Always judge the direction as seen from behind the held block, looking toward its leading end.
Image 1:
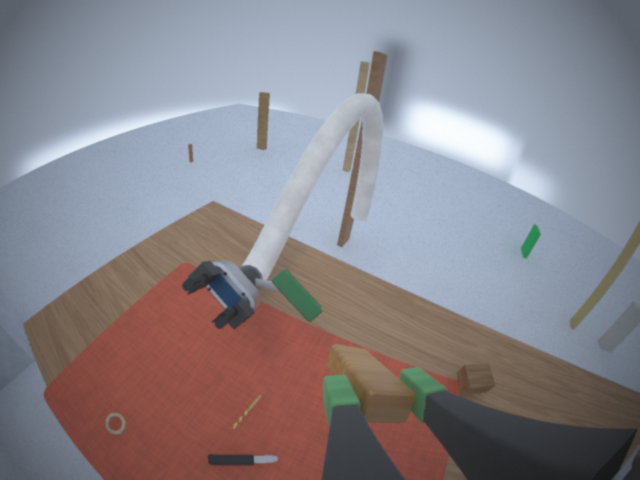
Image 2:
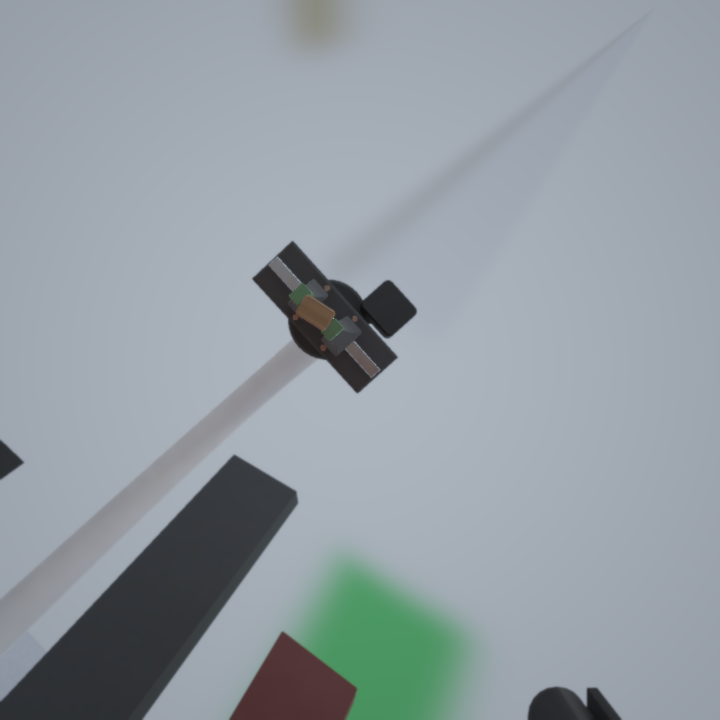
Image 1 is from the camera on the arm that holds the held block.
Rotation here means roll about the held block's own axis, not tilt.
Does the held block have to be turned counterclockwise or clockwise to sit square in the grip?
Counterclockwise
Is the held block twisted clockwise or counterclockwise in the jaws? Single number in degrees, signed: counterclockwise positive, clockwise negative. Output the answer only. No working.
-15
